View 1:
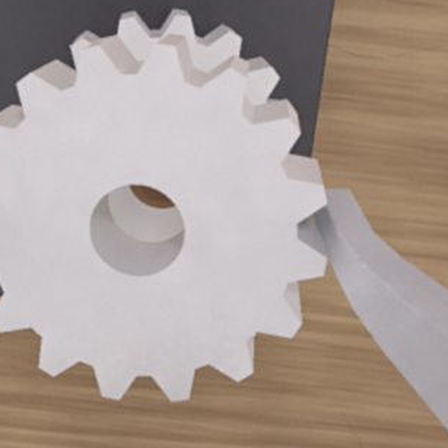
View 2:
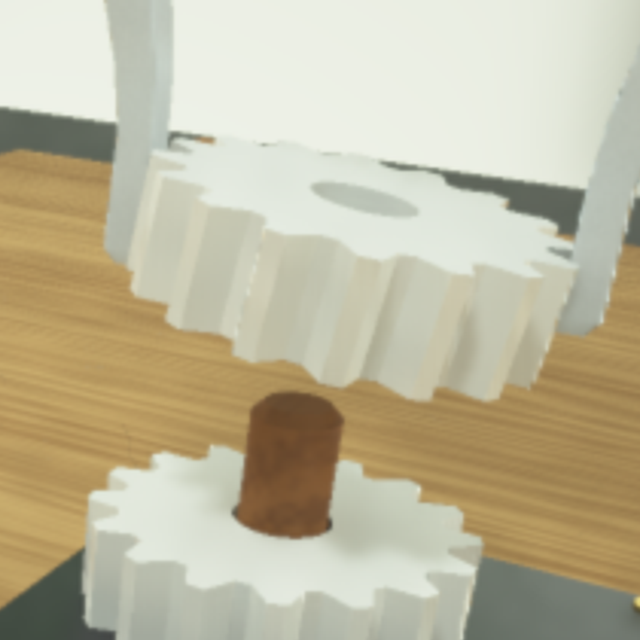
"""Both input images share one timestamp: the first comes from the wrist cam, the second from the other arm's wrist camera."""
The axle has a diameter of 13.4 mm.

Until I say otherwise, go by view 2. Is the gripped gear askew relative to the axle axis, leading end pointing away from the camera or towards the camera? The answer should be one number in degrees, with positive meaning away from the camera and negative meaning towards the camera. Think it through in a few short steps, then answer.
Leading end at (329, 313)
10 mm back along its center line: (351, 243)
If it were straight, that would be at (341, 241)
The difference has a component of 0.5 px towards the camera
At about 1.61 px/mm, that's 0.5 / 1.61 = 0.3 mm
Its tail end leans asin(0.3 / 10) = 2° that way, so its leading end points away from the camera
So: 2
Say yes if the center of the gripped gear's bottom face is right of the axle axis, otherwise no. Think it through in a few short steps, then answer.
Leading end at (329, 313), axle at (299, 402)
Gap along the axis ≈ 13.4 mm
Pushed straight on, it lands at (315, 404)
Its miss has a component of 16.9 px right
Scale that way ≈ 7.09 px/mm
Offset = 16.9 / 7.09 = 2.4 mm
So: yes
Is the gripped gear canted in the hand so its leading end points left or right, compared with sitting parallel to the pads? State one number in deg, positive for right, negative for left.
-8
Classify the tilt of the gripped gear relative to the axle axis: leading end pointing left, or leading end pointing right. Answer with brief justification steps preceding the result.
Leading end at (329, 313)
10 mm back along its center line: (351, 243)
If it were straight, that would be at (341, 241)
The difference has a component of 10.2 px right
At about 7.52 px/mm, that's 10.2 / 7.52 = 1.4 mm
Its tail end leans asin(1.4 / 10) = 8° that way, so its leading end points left
So: left
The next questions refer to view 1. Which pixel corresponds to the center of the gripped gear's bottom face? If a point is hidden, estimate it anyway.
(150, 201)
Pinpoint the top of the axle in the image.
(162, 177)
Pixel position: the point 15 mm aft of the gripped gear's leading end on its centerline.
(137, 228)
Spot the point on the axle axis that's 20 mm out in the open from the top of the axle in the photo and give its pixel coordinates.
(165, 209)
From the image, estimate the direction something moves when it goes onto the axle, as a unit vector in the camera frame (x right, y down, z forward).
[0.00, -0.22, 0.98]
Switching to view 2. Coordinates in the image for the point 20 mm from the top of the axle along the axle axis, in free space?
(319, 264)
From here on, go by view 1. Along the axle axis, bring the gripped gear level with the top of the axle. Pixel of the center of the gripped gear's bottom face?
(150, 180)
